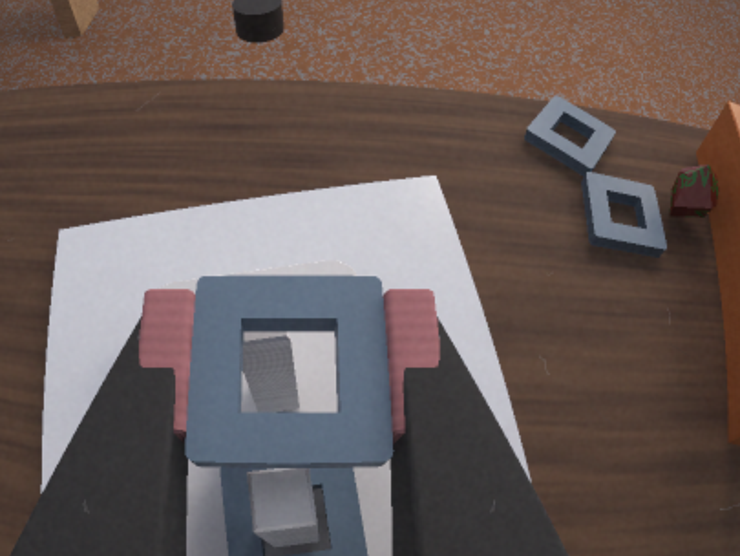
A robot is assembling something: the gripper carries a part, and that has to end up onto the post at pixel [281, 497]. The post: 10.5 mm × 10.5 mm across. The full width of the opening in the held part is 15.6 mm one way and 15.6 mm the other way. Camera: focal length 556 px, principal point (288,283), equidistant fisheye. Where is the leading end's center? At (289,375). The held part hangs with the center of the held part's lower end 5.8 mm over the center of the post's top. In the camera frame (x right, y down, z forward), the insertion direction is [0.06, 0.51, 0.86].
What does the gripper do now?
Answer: Tilt the part's tail end 3° left and 3° up in the image, pivoting on its leading end. Twist it 7° counterclockwise, as seen from its tail end. Shift the part 19.6 mm down in the image. Then slide it straight on.

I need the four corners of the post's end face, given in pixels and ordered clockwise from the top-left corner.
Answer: (250,474), (305,467), (312,521), (256,528)

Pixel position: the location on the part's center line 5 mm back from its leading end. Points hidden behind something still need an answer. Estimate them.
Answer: (289,366)

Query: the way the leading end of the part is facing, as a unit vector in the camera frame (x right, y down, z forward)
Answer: [0.00, 0.45, 0.89]

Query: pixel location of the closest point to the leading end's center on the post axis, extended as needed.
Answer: (278,492)

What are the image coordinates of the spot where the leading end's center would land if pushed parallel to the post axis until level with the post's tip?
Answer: (291,387)

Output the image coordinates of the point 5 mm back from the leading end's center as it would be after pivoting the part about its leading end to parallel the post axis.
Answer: (287,364)

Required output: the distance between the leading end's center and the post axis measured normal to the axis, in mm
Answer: 19.6
